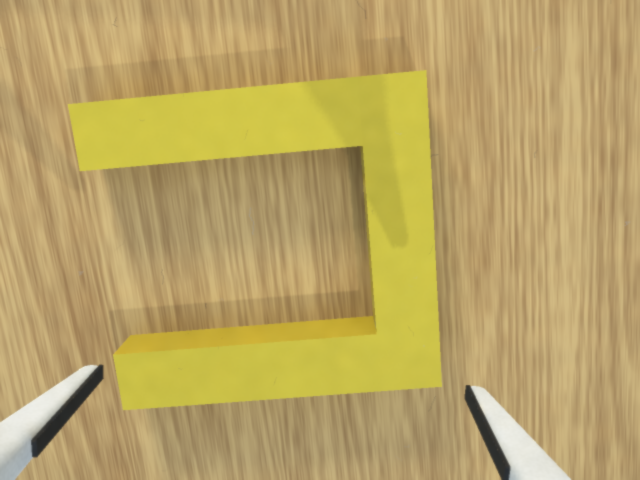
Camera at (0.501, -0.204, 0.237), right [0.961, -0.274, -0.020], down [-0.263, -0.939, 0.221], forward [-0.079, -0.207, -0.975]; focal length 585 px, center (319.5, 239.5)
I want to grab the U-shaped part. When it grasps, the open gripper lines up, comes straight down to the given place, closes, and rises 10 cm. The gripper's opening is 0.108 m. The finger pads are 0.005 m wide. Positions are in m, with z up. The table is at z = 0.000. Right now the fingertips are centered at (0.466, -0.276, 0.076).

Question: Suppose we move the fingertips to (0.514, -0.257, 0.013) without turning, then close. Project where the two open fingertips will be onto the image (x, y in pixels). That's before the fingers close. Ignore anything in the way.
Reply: (261, 225) and (538, 240)

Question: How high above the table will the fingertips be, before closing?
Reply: 0.013 m

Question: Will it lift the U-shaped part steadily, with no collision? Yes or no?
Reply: Yes
